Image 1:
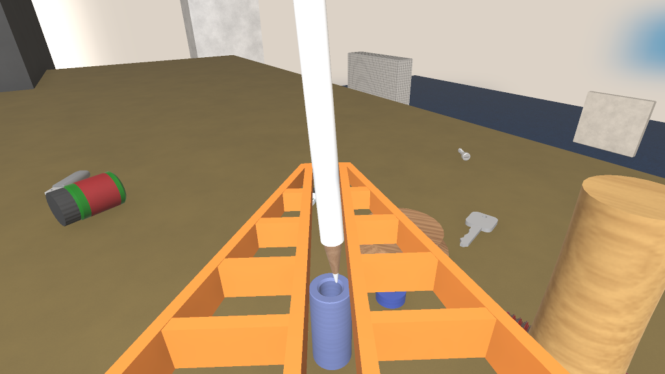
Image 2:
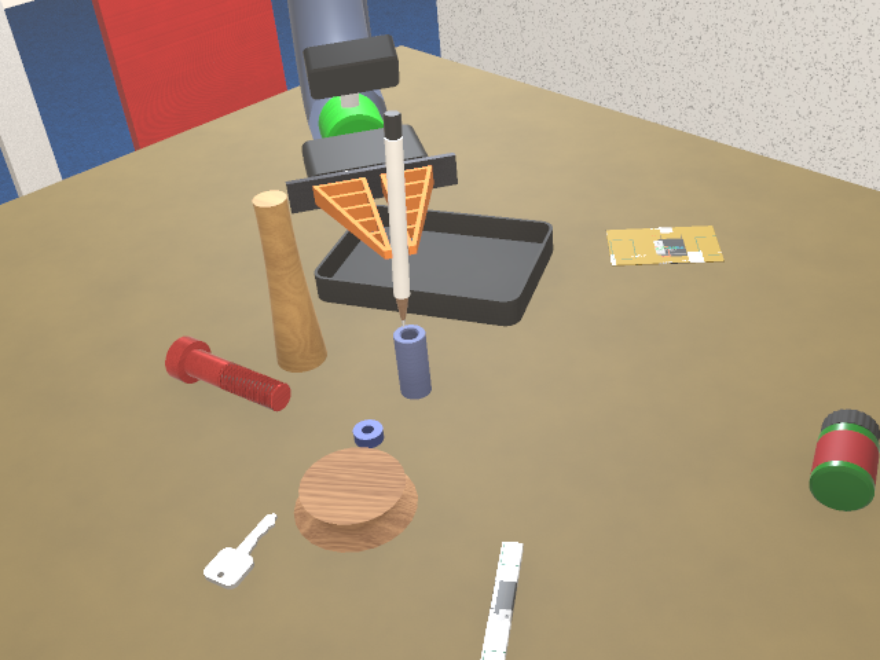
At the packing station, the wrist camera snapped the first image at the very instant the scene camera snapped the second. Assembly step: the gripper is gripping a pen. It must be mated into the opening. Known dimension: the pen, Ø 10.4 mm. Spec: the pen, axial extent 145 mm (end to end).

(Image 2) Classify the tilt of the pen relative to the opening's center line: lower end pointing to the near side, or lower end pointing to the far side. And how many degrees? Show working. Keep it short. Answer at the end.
If it were straight, the pen would be seen about 55° from end-on
It's seen about 56° from end-on
Its top leans 56 - 55 = 1° to the far side, so its lower end points to the near side
So: near side, 1°
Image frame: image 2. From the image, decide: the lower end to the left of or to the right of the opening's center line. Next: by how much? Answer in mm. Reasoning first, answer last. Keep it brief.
Lower end at (403, 326), opening at (409, 333)
Gap along the axis ≈ 4.8 mm
Pushed straight in, it lands at (404, 332)
Its miss has a component of 4.7 px left
Scale that way ≈ 1.55 px/mm
Offset = 4.7 / 1.55 = 3.0 mm
So: left, 3.0 mm
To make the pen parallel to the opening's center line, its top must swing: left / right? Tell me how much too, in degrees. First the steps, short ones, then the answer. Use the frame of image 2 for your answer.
Lower end at (403, 326)
50 mm back along its center line: (400, 259)
If it were straight, that would be at (395, 260)
The difference has a component of 4.9 px right
At about 1.63 px/mm, that's 4.9 / 1.63 = 3.0 mm
Its top leans asin(3.0 / 50) = 3° that way, so its lower end points left
So: left, 3°
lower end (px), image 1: (336, 281)
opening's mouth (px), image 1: (330, 286)
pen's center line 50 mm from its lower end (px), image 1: (327, 188)
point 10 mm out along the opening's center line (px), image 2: (407, 321)
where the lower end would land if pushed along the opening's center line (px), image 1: (336, 289)
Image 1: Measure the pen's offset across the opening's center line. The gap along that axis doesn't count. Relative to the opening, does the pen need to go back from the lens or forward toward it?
Back from the lens, 2.0 mm.
